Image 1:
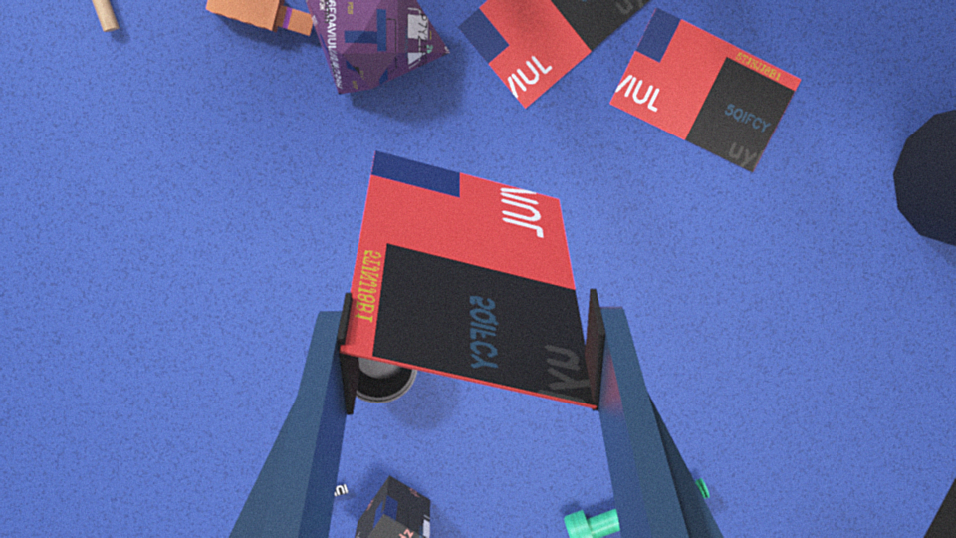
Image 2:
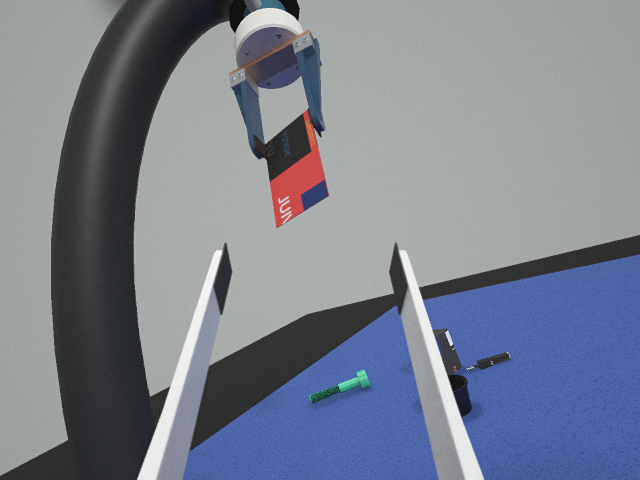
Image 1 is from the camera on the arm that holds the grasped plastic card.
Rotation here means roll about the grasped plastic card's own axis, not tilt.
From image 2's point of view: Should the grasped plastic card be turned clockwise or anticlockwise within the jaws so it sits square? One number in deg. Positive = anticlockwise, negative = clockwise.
-18
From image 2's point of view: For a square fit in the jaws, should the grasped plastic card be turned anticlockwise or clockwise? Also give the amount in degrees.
Clockwise, 18 degrees
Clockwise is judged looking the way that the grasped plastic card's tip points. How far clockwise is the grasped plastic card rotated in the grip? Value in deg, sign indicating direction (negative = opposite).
18
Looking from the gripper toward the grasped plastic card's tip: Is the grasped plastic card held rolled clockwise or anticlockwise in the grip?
Clockwise
